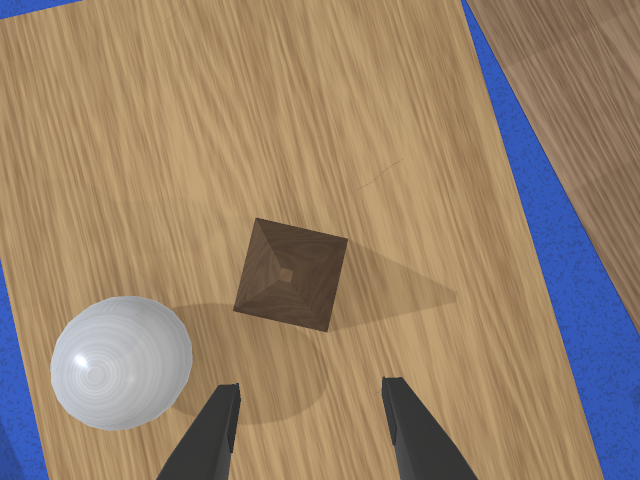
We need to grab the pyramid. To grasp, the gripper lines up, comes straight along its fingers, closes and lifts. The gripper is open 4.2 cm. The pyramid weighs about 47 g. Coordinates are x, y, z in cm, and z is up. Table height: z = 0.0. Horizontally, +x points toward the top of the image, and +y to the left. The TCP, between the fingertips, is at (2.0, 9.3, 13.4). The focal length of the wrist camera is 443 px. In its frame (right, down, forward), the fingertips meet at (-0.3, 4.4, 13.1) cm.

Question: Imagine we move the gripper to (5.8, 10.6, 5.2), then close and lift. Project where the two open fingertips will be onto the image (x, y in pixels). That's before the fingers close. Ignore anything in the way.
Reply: (239, 267) and (325, 264)

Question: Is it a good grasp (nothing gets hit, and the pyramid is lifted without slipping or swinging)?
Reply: Yes.

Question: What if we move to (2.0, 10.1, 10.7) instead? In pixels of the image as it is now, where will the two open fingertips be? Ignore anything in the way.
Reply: (227, 371) and (345, 366)

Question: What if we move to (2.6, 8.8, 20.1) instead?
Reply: (205, 472) and (489, 458)

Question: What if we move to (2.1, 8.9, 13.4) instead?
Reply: (253, 388) and (394, 382)

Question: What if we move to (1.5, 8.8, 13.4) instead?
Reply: (255, 409) and (397, 403)

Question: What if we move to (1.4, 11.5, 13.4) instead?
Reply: (163, 412) and (307, 405)

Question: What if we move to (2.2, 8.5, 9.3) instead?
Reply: (275, 359) and (383, 355)

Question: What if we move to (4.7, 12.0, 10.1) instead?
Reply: (181, 293) and (294, 289)

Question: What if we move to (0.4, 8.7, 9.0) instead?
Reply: (271, 402) and (378, 397)
